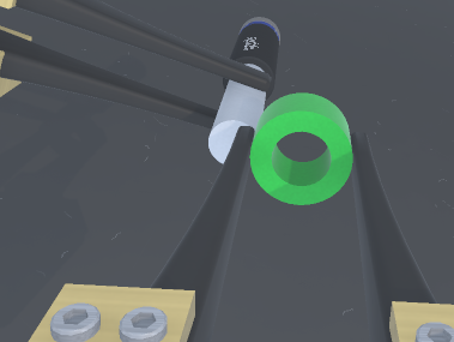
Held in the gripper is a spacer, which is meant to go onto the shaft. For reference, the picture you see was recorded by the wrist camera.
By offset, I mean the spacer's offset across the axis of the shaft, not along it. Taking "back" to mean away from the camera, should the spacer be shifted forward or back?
back

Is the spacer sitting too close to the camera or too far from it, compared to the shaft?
Too close

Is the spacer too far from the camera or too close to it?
Too close to the camera, by 4.8 mm.

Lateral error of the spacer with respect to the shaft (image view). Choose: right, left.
Right

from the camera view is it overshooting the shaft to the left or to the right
to the right

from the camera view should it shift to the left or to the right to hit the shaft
to the left
